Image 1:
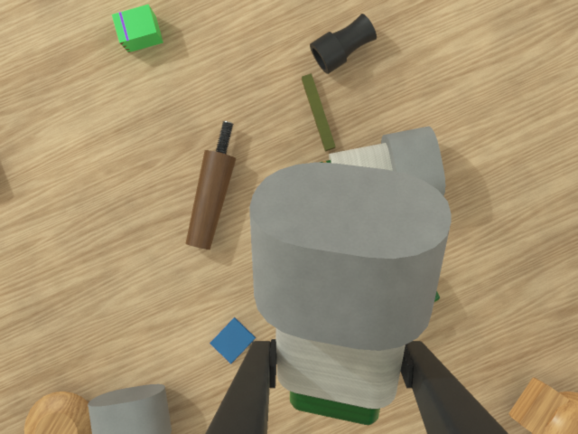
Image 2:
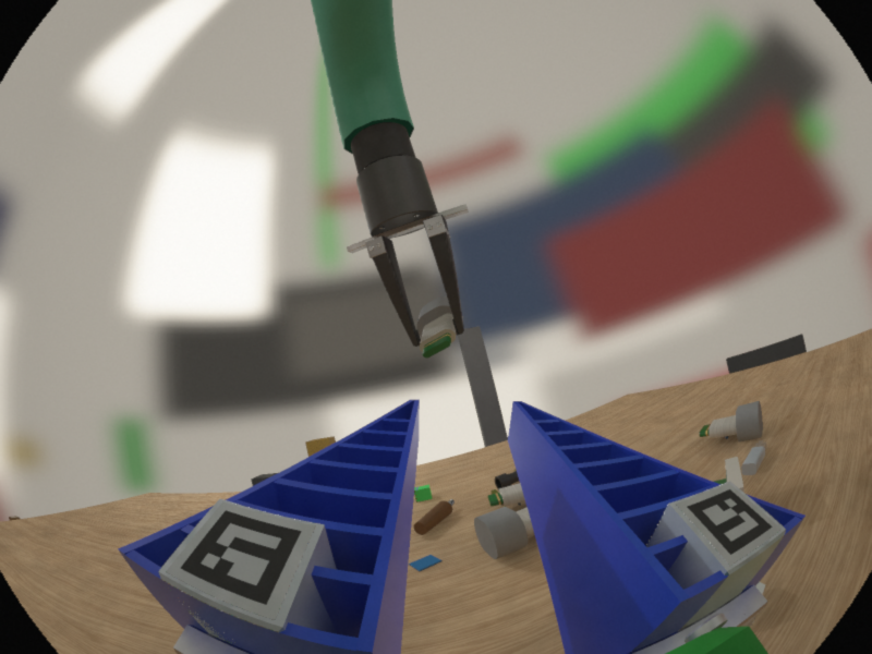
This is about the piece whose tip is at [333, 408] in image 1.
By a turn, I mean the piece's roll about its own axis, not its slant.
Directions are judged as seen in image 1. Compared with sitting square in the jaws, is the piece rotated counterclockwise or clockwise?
Clockwise
